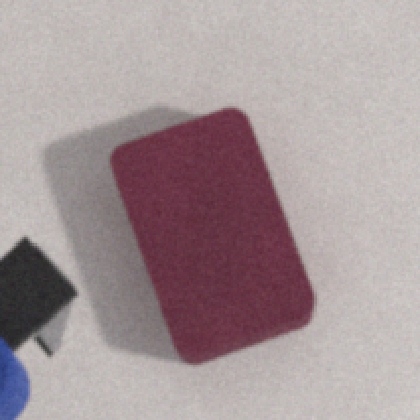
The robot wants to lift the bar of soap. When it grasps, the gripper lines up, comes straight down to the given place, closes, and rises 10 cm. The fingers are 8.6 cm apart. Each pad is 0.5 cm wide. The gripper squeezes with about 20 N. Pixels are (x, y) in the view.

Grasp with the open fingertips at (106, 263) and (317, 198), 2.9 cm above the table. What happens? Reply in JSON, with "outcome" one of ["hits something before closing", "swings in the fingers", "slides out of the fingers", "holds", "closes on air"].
{"outcome": "closes on air"}
